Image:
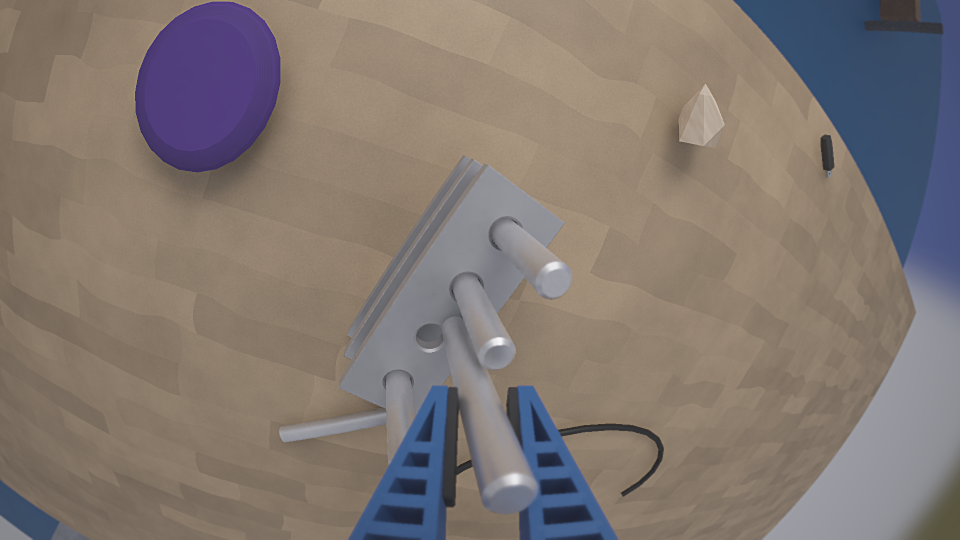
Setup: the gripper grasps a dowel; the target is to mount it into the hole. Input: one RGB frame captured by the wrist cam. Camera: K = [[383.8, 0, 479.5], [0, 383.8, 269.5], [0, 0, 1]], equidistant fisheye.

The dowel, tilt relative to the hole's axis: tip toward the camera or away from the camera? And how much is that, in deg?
10° away
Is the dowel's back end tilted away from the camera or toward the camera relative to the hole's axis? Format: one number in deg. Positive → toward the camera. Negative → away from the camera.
10
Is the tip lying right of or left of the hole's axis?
Right
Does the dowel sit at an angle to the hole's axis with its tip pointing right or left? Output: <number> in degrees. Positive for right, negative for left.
1
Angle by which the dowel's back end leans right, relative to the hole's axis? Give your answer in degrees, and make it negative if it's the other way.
-1
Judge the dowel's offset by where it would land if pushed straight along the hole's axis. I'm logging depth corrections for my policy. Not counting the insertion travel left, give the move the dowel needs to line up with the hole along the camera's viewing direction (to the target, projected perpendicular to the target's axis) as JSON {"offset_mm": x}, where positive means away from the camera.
{"offset_mm": 2.0}
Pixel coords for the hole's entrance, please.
[430, 338]
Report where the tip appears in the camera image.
[454, 328]
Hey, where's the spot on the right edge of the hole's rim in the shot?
[444, 334]
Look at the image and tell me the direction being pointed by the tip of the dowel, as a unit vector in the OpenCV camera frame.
[-0.17, -0.20, 0.97]
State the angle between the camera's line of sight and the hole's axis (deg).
31
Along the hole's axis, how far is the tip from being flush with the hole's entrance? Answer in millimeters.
0.8 mm
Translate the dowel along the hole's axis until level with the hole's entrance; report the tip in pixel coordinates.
[454, 327]
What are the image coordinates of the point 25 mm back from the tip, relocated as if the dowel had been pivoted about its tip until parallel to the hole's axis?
[468, 369]
